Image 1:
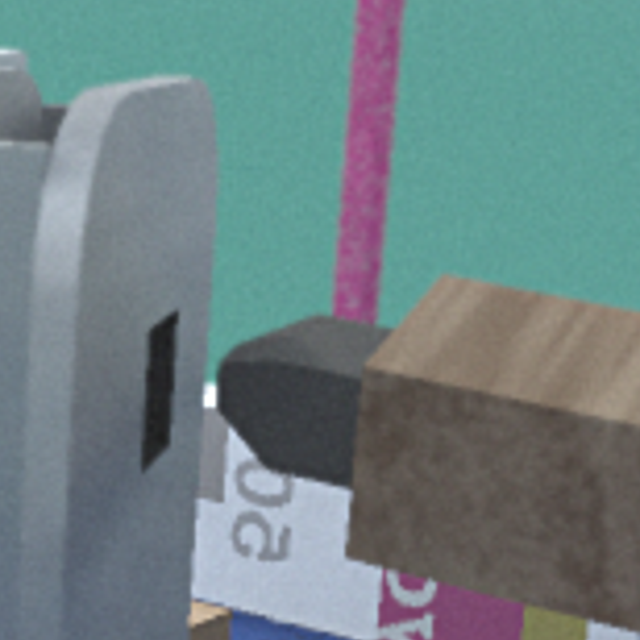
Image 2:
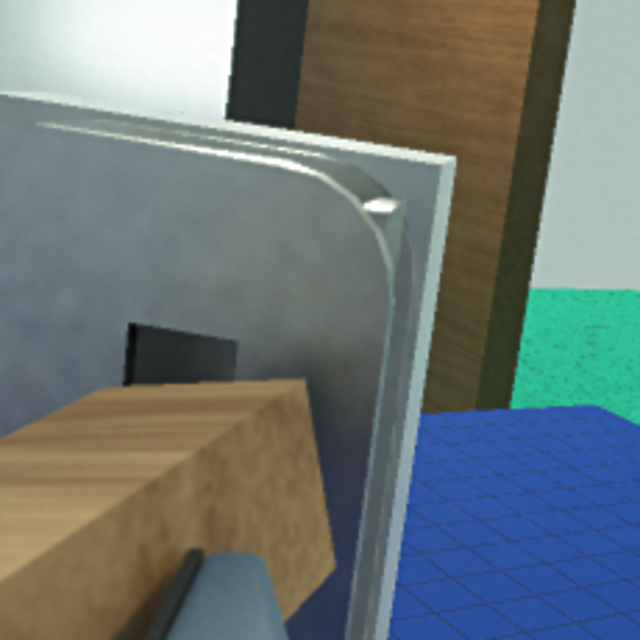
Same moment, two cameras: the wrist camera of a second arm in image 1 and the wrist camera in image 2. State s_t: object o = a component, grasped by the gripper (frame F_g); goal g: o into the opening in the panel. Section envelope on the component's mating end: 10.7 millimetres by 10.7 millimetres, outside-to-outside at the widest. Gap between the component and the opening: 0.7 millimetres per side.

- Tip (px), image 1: (225,376)
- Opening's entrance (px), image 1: (159,390)
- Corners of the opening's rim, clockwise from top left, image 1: (148,328), (178,307), (170,446), (140,476)
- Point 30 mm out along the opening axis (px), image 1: (526,424)
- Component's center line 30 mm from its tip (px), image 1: (558,450)
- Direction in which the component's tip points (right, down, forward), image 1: [-0.88, -0.24, 0.41]
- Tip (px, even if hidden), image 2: (292,423)
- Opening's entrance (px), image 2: (177,386)
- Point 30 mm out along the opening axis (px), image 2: (56,471)
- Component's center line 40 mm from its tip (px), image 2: (59,592)
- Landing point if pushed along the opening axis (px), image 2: (299,414)
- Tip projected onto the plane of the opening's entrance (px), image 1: (190,372)
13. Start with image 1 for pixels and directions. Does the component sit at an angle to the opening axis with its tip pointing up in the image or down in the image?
Up
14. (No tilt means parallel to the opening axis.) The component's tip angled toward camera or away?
away
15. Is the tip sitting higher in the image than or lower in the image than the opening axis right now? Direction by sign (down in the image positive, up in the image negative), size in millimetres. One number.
-1.7
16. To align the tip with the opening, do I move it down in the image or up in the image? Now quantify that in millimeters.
Down, 1.7 mm
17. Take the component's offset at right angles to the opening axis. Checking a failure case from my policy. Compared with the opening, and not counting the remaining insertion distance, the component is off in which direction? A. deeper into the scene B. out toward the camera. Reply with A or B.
A
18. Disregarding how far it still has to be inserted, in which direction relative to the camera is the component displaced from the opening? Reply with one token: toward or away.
away
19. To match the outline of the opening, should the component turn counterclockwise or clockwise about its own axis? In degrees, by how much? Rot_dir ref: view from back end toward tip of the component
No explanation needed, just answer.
Clockwise, 15 deg
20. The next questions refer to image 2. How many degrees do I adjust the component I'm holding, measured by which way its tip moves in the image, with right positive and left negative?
-11°
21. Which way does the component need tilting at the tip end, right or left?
Left
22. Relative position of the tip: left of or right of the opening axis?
Right
